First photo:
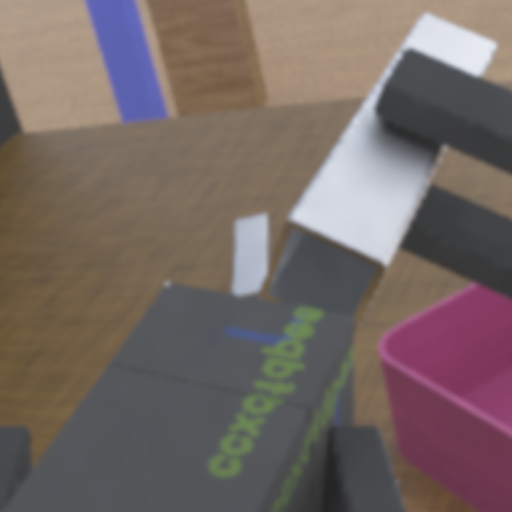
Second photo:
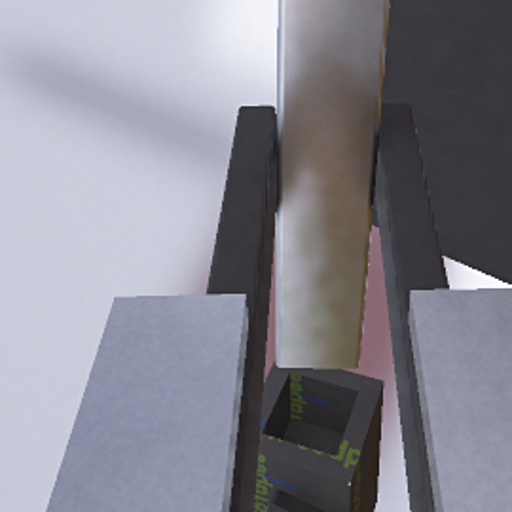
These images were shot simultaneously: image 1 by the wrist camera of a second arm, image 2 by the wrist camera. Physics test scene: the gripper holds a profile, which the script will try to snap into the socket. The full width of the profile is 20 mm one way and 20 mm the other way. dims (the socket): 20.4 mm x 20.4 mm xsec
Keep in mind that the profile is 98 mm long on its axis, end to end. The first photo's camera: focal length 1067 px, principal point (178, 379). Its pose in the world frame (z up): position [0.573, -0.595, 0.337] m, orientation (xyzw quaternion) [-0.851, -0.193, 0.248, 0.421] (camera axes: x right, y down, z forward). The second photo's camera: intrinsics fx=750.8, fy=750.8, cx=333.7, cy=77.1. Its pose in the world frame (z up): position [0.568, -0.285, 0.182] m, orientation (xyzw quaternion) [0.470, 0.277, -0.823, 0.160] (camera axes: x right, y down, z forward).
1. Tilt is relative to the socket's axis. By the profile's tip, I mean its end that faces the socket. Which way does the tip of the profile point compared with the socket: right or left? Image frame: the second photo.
Left
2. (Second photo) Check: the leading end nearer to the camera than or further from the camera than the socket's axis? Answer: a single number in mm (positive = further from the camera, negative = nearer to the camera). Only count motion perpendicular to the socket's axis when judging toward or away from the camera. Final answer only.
-0.6
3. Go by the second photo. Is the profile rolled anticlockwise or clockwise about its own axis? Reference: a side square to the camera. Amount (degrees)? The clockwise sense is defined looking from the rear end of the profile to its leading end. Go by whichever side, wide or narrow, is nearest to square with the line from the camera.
2° anticlockwise
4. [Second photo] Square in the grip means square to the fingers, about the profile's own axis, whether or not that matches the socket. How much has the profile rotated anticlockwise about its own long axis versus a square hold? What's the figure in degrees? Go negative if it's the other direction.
0
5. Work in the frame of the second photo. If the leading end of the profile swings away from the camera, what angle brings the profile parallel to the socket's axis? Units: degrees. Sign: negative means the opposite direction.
0
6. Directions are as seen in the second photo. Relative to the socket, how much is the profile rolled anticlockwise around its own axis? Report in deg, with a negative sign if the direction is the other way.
+20
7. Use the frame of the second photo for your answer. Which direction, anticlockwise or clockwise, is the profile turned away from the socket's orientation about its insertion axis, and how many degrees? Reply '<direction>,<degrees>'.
anticlockwise,20
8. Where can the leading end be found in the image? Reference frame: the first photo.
(320, 281)
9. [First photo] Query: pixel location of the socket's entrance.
(263, 373)
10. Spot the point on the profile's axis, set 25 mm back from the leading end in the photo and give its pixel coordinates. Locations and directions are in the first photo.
(359, 212)
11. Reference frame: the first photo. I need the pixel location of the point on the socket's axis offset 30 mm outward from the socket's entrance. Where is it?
(321, 270)
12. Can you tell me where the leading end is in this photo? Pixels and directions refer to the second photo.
(317, 334)
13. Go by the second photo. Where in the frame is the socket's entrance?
(311, 411)
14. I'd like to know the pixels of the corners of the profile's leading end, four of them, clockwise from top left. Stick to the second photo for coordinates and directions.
(279, 304), (356, 305), (360, 368), (275, 367)
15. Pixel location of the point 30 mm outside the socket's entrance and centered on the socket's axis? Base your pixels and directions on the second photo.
(310, 331)
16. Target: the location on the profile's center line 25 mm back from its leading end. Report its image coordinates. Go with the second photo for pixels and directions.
(321, 258)
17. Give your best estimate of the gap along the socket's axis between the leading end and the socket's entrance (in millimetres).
29.4
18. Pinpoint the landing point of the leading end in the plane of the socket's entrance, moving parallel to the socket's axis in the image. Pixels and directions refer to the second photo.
(318, 413)
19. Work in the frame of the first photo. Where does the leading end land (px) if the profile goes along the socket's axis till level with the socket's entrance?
(263, 382)
